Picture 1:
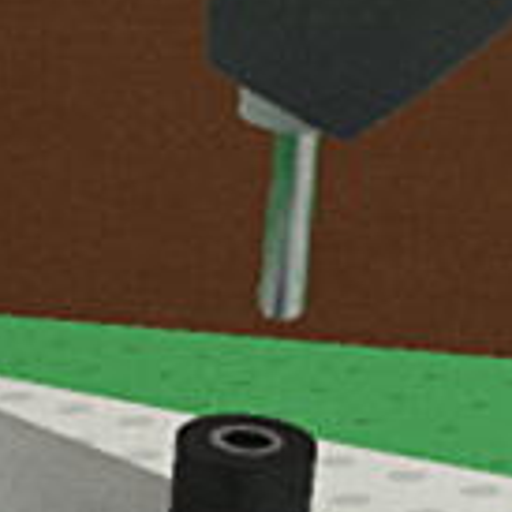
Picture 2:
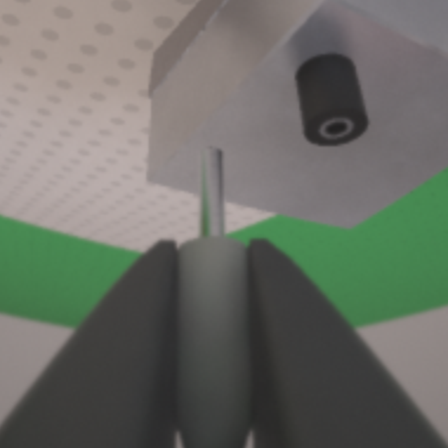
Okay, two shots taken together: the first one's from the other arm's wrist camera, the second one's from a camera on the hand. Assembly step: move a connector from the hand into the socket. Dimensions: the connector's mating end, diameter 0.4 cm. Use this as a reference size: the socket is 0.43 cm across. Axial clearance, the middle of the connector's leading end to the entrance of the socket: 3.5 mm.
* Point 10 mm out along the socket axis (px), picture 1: (257, 325)
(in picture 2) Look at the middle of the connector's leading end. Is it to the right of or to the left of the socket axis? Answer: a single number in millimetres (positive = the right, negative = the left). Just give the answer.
-21.8
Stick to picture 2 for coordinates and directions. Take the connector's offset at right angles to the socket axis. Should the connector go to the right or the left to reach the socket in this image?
The right
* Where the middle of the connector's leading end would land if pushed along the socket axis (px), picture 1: (276, 350)
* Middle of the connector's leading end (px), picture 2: (211, 151)
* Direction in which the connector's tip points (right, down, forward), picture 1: [-0.11, 0.91, 0.40]
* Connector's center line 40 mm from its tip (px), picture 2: (214, 392)
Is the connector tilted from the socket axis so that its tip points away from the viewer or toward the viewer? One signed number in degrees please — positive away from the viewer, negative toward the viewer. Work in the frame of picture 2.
0
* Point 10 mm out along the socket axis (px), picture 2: (345, 177)
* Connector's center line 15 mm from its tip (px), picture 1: (296, 151)
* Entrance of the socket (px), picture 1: (246, 440)
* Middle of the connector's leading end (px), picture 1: (280, 314)
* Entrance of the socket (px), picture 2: (336, 128)
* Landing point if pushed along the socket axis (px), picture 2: (211, 134)
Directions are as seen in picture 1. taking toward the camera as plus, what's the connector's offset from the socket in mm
-21.9 mm
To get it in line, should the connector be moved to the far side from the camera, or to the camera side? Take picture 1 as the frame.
To the camera side, 21.9 mm.
